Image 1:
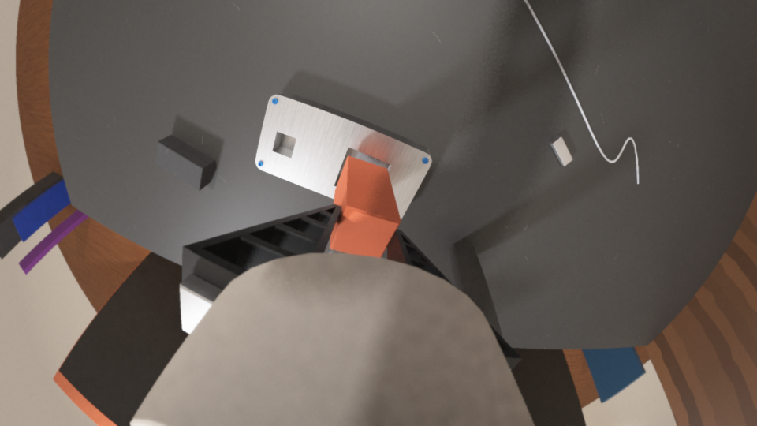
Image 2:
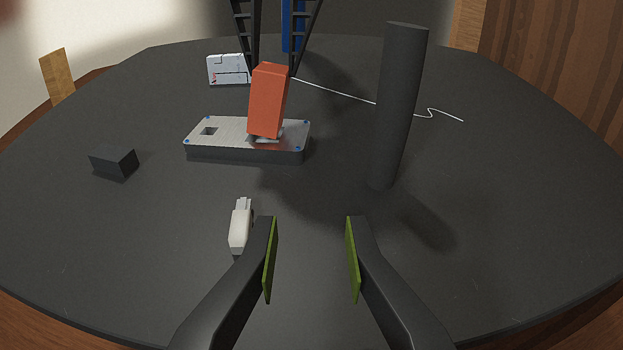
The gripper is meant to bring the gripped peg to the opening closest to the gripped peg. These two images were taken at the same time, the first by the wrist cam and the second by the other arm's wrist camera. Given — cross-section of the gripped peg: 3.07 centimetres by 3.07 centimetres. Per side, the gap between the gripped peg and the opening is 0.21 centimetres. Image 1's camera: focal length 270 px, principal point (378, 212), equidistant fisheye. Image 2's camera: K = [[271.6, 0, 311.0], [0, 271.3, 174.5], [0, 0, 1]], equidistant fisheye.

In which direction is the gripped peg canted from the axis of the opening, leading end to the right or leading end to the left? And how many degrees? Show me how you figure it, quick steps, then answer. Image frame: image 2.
Leading end at (264, 129)
50 mm back along its center line: (270, 85)
If it were straight, that would be at (261, 84)
The difference has a component of 9.2 px to the right
At about 1.05 px/mm, that's 9.2 / 1.05 = 8.8 mm
Its rear end leans asin(8.8 / 50) = 10° that way, so its leading end points to the left
Answer: 10° left
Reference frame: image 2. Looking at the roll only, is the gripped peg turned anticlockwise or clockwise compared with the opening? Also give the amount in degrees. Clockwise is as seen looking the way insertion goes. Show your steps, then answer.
Across its leading end, its midline runs from (251, 126) to (277, 132)
Matched to the opening, that would run from (251, 126) to (277, 132)
So it's rolled about 0°
Answer: 0°
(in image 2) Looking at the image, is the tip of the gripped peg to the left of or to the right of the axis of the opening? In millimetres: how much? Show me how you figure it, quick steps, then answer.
Leading end at (264, 129), opening at (265, 133)
Gap along the axis ≈ 5.5 mm
Pushed straight in, it lands at (265, 134)
Its miss has a component of 0.1 px to the left
Scale that way ≈ 0.95 px/mm
Offset = 0.1 / 0.95 = 0.1 mm
Answer: 0.1 mm left
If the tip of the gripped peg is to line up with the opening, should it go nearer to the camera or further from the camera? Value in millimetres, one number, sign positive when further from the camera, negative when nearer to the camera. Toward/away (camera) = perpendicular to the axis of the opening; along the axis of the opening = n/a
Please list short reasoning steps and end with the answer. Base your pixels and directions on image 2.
Image 2: leading end at (264, 129), opening at (265, 133)
Image 1: leading end at (360, 179), opening at (361, 175)
Let g be the gap along the axis, d the offset away from image 2's camera, and s the offset to the right in image 2
s ≈ -0.2 mm
In image 2 it looks 4.5 mm out along the axis: 0.87 g + 0.5 d = 4.5
In image 1 it looks 2.7 mm out along the axis: 0.42 g - 0.88 d - 0.23 s = 2.7
Solving: g = 5.4 mm, d = -0.4 mm
Answer: 0.4
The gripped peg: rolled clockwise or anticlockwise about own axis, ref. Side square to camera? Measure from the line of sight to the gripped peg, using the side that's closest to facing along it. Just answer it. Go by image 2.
clockwise
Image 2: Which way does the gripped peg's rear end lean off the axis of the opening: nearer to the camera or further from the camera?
nearer
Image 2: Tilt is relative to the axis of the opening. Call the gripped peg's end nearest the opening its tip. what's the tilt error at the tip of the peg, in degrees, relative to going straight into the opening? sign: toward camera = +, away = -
-3°
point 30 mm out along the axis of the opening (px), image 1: (355, 193)
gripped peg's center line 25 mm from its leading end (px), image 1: (361, 196)
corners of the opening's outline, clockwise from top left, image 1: (348, 147), (391, 164), (374, 202), (333, 185)
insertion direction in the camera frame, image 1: [0.09, -0.51, 0.85]
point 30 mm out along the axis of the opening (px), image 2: (263, 108)
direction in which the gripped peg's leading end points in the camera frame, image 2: [-0.20, 0.75, 0.63]
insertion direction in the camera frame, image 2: [-0.02, 0.78, 0.63]
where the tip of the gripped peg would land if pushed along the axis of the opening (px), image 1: (361, 176)
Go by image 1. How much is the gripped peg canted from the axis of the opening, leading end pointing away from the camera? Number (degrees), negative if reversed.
0
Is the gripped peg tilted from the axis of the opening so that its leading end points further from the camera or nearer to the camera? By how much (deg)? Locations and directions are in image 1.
0°
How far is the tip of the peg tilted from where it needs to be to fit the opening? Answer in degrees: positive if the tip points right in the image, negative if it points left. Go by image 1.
-10°
